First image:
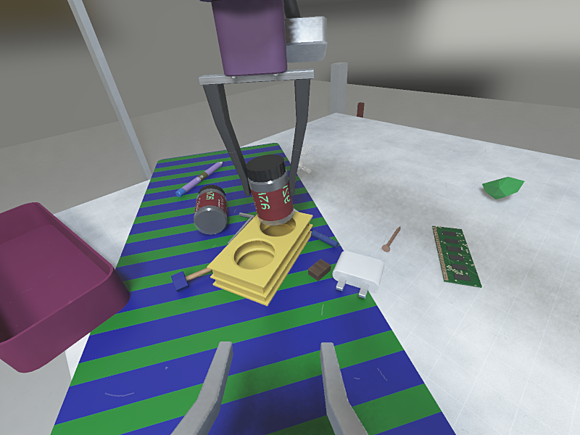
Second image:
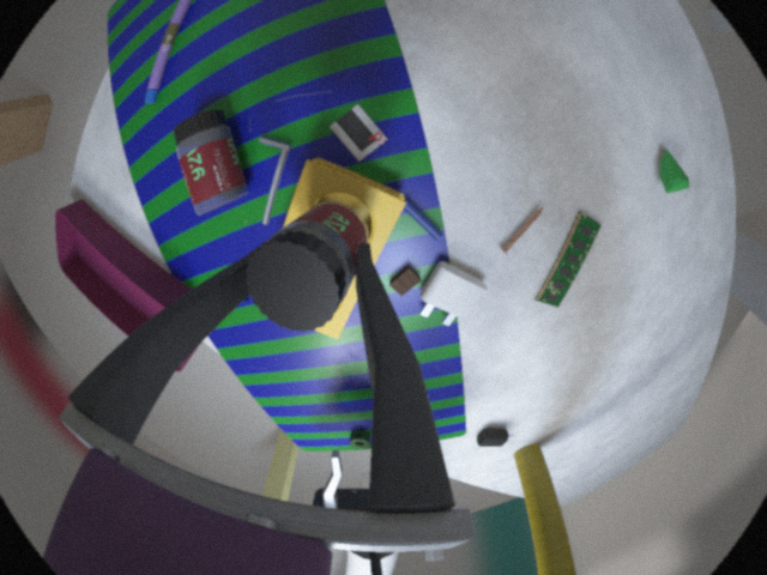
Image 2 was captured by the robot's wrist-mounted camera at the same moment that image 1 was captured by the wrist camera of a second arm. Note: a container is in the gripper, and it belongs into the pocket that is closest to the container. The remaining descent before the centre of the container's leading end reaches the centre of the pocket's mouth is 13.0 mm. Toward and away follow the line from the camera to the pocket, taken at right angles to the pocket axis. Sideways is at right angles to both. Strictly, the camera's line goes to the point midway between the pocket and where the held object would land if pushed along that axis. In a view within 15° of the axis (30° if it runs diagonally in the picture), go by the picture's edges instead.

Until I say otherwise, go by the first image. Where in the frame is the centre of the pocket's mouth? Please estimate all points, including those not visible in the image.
[277, 224]
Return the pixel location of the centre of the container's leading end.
[276, 215]
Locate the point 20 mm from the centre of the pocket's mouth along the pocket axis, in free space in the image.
[276, 210]
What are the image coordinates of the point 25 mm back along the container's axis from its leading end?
[272, 197]
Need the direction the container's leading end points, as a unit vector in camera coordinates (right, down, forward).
[0.15, 0.81, 0.57]
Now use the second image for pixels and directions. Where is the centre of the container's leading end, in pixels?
[334, 234]
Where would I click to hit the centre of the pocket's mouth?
[338, 226]
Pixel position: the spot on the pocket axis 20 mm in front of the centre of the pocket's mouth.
[332, 236]
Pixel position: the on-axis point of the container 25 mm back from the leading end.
[321, 250]
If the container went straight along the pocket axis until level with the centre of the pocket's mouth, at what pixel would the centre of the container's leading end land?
[338, 228]
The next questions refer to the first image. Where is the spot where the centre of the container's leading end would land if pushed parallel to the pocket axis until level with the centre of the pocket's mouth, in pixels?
[277, 224]
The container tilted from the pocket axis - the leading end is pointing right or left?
right
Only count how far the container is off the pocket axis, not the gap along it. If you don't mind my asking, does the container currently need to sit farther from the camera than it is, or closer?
farther
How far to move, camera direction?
1 mm away from the camera.
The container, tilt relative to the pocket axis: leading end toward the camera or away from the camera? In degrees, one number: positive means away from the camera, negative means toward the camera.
-1.1
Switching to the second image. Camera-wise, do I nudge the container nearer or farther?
nearer
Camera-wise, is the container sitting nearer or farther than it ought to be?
farther
